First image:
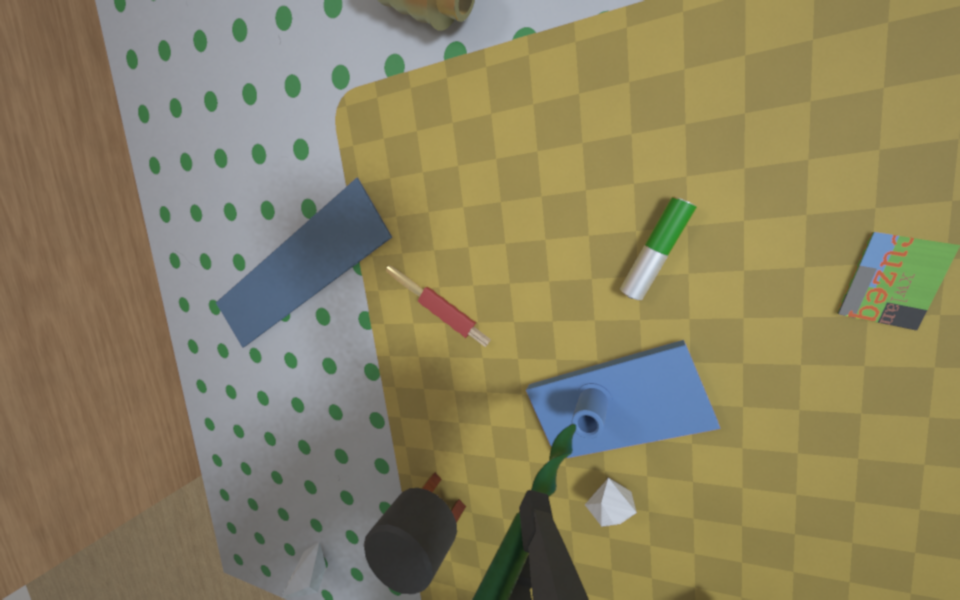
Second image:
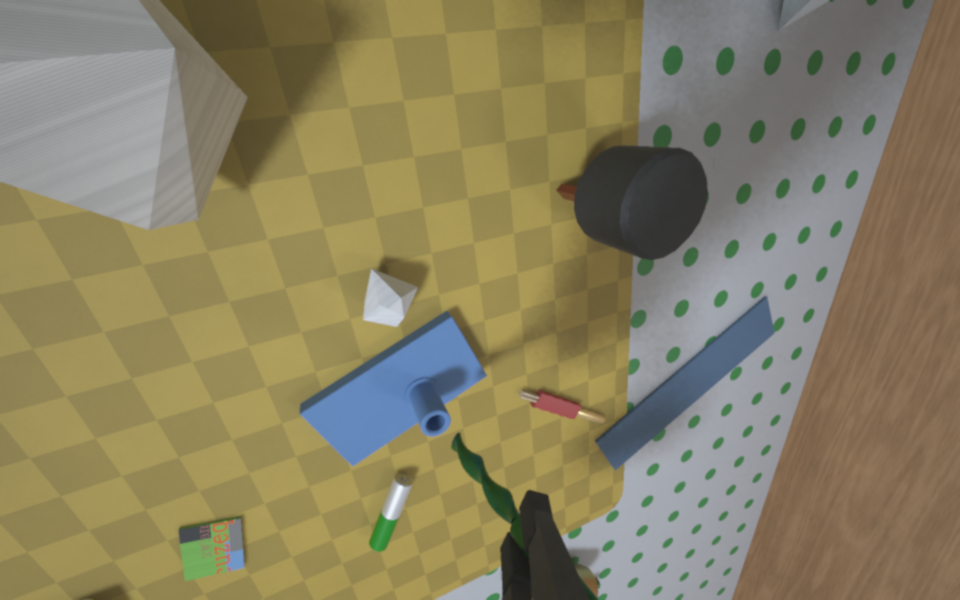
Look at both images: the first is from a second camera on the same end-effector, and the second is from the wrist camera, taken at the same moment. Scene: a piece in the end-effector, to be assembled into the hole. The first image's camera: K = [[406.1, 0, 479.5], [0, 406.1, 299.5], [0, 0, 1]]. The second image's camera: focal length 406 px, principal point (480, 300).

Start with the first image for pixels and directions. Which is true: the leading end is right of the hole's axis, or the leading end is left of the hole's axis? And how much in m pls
left, 0.0057 m

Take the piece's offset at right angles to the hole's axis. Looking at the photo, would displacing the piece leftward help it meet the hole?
No

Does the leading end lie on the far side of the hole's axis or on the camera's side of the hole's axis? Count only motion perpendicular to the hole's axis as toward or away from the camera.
camera's side

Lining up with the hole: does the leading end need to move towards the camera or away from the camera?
away

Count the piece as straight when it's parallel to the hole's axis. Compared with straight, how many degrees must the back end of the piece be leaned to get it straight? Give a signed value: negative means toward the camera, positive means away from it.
-7°
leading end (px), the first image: (570, 430)
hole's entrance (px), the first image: (587, 424)
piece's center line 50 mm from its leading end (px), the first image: (525, 526)
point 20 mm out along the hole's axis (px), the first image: (580, 451)
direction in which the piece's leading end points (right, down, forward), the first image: [0.46, -0.32, 0.83]
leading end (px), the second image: (456, 441)
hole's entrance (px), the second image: (436, 424)
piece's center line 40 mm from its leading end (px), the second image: (506, 506)
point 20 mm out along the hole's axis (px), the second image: (450, 456)
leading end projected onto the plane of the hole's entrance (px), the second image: (448, 425)
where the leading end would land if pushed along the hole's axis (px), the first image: (574, 417)
